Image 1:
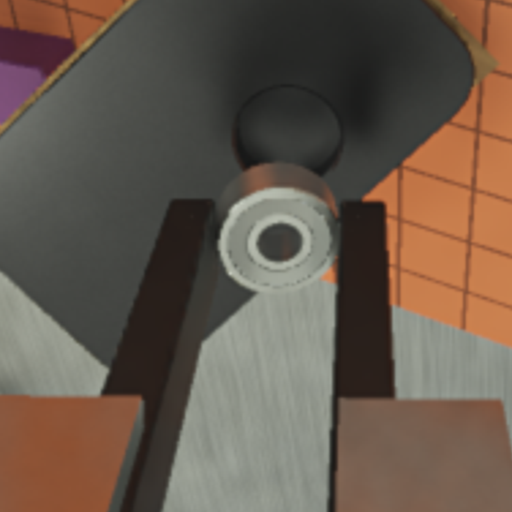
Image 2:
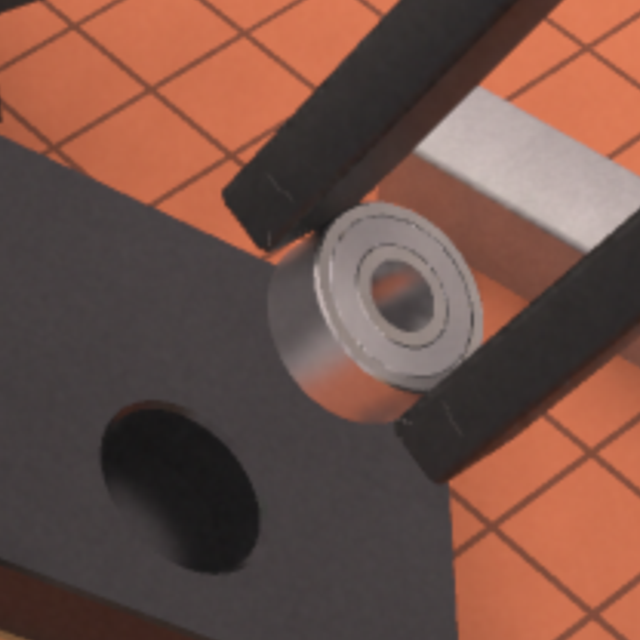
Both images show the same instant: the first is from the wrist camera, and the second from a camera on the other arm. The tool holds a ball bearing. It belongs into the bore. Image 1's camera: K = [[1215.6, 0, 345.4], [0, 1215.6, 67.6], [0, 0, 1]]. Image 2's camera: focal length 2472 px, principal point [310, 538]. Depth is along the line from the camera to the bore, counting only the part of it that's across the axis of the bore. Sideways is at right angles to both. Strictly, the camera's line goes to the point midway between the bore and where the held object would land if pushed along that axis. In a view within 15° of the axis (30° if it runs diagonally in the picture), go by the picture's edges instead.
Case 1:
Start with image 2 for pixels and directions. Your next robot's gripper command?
Tilt the ball bearing's back end 6° up in the image and 11° away from the camera, pivoting on its leading end. Shift the ball bearing 2.6 mm away from the camera. Then push it straight in.
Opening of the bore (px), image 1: [287, 139]
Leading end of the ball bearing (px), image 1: [276, 215]
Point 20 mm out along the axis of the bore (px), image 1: [280, 175]
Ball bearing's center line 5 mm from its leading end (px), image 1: [278, 231]
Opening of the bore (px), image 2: [186, 486]
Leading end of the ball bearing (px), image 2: [352, 328]
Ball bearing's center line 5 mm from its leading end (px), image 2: [382, 308]
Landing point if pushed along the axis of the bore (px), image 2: [170, 494]
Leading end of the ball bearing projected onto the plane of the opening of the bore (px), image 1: [287, 153]
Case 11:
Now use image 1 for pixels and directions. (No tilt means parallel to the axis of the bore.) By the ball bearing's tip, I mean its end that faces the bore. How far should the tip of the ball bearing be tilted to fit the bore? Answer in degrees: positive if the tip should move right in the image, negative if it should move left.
+9°
